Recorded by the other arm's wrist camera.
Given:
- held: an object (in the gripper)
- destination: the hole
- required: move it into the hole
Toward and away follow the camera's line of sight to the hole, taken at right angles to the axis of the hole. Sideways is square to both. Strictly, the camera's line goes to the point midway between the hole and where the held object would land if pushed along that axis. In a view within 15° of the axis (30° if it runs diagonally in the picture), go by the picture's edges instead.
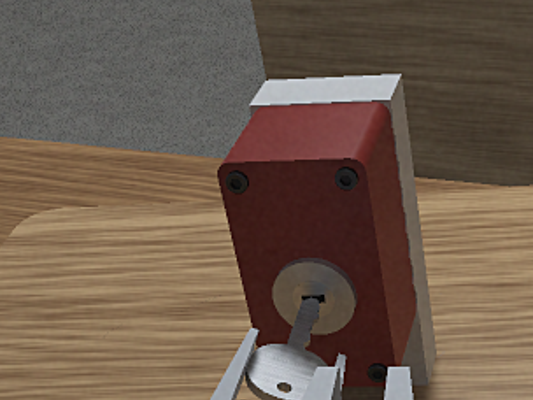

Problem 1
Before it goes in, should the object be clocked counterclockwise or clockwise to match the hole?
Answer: counterclockwise
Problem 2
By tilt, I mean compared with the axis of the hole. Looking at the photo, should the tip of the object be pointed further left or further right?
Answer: It should be pointed further right.
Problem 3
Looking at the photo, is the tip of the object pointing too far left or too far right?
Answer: It's pointing too far left.
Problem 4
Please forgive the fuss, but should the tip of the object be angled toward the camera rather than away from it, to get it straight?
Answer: No
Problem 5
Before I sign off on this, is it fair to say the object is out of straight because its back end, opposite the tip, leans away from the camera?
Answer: Yes
